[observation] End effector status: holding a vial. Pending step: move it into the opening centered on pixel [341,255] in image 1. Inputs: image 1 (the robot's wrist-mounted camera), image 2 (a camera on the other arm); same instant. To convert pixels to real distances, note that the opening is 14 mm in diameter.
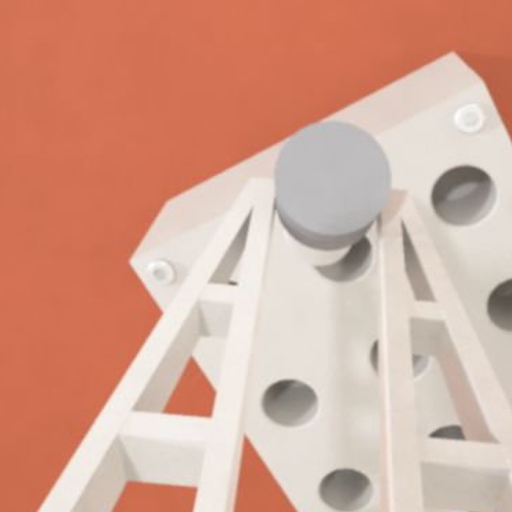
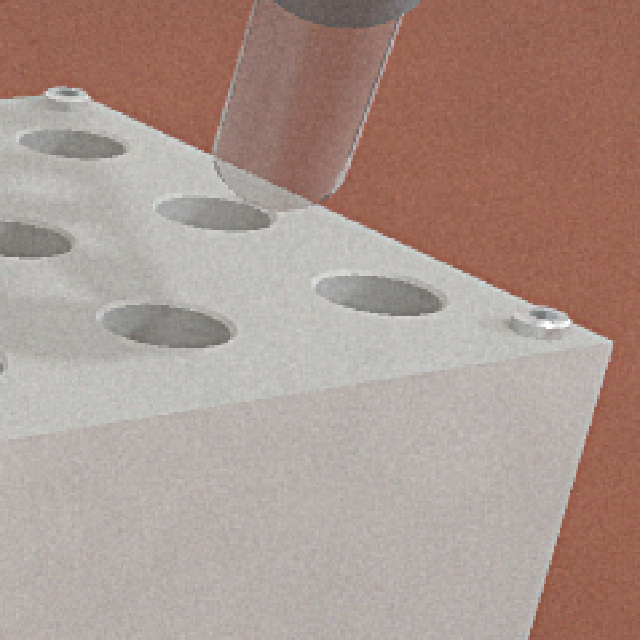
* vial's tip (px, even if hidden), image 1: [319, 231]
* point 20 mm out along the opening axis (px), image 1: [342, 297]
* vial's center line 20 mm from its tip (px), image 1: [324, 209]
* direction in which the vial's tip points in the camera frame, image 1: [-0.01, 0.21, 0.98]
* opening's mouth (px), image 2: [166, 322]
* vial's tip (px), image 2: [278, 163]
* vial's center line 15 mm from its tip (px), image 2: [312, 57]
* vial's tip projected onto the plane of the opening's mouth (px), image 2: [234, 377]
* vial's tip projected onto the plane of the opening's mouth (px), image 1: [321, 192]
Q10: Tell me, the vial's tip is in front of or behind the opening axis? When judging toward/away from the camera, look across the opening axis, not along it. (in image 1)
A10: in front
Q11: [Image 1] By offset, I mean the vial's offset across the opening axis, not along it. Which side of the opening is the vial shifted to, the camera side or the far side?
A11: The camera side, 15 mm.
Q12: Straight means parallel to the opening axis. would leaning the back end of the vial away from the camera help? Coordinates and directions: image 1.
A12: yes
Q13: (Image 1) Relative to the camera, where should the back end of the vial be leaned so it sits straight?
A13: Away from the camera
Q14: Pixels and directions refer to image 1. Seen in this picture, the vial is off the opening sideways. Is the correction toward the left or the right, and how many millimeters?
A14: Toward the right, 5 mm
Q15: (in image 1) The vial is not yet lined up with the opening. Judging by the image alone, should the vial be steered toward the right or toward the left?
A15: Toward the right
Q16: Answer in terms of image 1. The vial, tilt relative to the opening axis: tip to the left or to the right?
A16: left
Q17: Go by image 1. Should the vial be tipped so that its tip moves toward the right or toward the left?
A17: Its tip should move toward the right.
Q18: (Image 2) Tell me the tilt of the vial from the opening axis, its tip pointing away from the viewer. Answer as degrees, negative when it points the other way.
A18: 32.8
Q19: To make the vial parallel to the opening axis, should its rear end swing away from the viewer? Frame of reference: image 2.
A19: yes
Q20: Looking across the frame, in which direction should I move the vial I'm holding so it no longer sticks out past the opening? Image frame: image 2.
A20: To the left.
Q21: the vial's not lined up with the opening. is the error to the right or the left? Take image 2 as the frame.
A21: to the right
